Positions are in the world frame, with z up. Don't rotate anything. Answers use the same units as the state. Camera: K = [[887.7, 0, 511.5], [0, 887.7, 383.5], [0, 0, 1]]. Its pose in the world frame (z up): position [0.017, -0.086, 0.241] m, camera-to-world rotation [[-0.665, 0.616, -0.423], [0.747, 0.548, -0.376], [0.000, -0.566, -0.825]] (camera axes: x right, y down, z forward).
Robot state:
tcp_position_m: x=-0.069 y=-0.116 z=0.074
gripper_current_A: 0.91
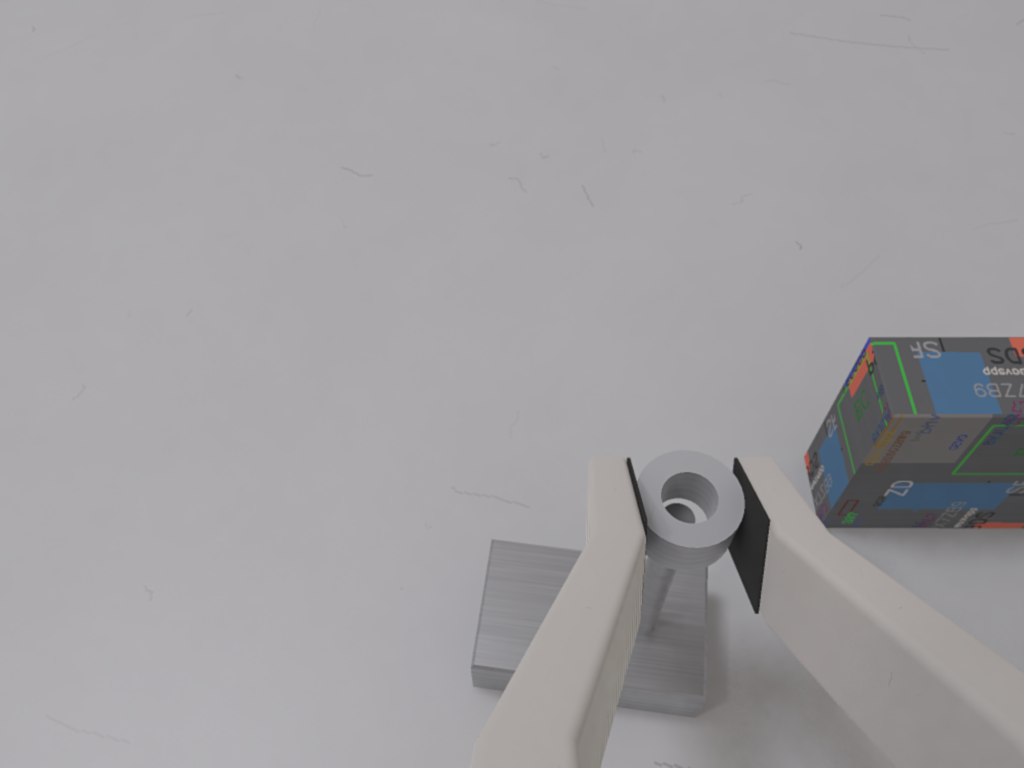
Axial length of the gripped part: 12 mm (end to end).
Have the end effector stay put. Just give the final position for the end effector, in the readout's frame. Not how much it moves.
x=-0.069 y=-0.116 z=0.074

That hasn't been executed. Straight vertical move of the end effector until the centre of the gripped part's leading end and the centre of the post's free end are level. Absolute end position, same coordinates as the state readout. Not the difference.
x=-0.069 y=-0.116 z=0.074

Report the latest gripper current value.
0.91 A
